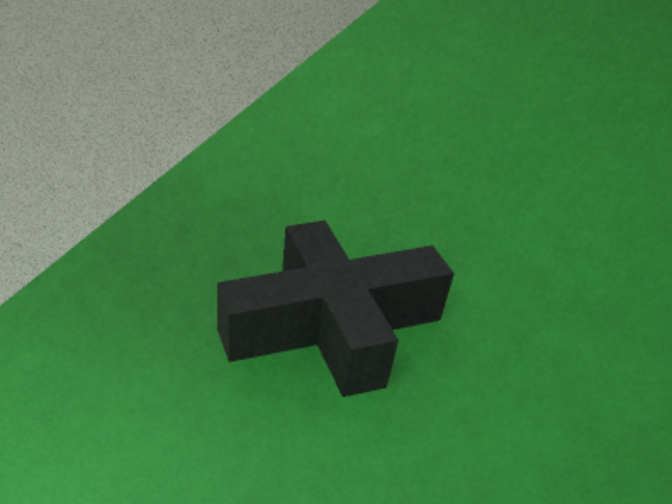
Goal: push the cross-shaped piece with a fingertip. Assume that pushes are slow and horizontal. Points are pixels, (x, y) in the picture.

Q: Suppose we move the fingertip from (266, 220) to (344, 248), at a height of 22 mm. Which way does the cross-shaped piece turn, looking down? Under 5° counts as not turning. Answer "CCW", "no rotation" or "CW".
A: CW
